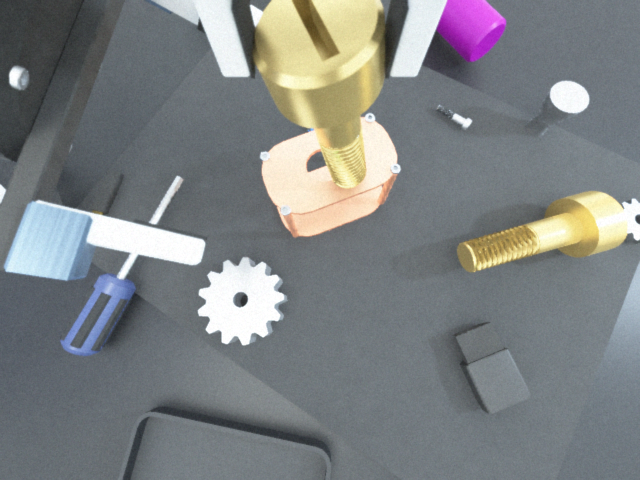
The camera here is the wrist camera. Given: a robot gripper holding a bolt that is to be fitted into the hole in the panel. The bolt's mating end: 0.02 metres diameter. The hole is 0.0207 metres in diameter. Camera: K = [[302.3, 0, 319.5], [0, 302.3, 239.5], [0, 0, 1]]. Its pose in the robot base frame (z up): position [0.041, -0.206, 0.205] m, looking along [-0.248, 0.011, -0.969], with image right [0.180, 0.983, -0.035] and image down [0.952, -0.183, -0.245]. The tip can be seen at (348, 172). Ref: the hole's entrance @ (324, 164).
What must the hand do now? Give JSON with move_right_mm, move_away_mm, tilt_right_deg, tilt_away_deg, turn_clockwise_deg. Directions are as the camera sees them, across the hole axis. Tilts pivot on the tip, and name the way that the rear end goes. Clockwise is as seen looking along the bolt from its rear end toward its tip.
{"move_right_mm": -13.7, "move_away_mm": 5.8, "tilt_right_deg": 9, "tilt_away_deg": 0, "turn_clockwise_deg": 0}
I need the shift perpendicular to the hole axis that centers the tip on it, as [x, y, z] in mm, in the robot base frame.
[-8.8, -12.1, 0.0]
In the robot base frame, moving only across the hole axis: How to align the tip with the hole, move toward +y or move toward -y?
-y
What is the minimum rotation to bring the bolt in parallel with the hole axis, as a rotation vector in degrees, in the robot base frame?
[-9, 2, 0]
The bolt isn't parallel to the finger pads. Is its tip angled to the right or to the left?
right
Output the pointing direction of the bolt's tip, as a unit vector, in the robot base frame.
[0.04, 0.16, -0.99]
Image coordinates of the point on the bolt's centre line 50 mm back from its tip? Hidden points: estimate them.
(334, 113)
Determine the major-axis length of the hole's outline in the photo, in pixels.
37 px
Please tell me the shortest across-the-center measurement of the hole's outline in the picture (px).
33 px
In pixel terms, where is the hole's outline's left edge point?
(305, 164)
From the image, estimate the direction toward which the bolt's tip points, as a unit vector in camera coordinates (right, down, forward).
[0.20, 0.25, 0.95]
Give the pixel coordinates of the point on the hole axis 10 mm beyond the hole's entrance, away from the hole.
(323, 155)
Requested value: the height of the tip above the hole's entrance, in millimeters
2.9 mm
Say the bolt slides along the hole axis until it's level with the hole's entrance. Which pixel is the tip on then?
(348, 174)
